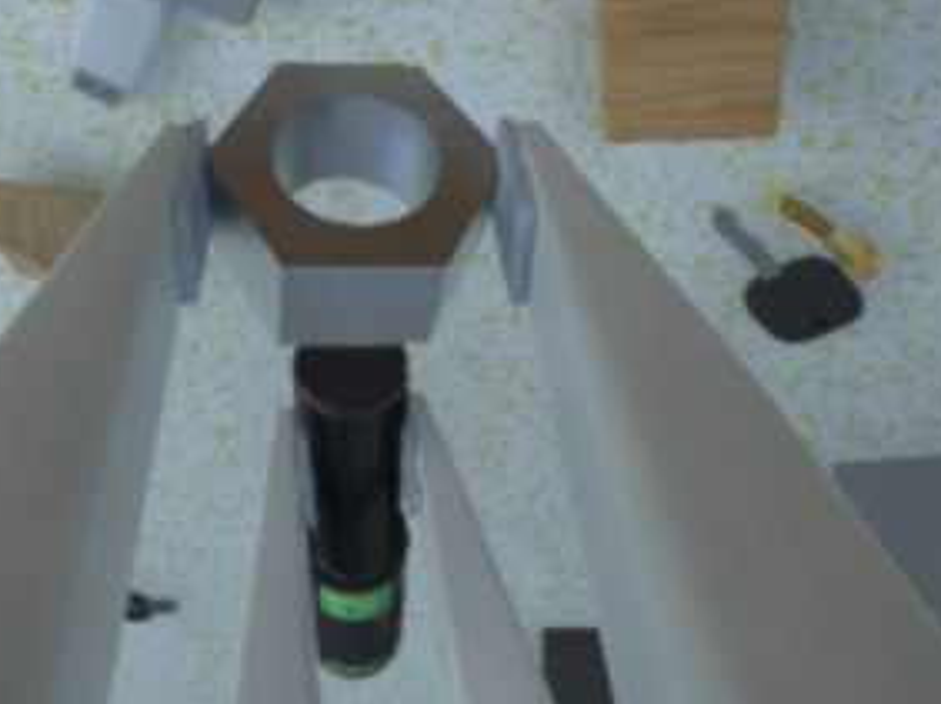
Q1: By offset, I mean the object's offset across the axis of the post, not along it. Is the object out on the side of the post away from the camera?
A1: No
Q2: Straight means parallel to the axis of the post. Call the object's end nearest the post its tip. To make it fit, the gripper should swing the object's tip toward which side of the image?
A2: Right
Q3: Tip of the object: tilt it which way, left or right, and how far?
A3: 5° to the right
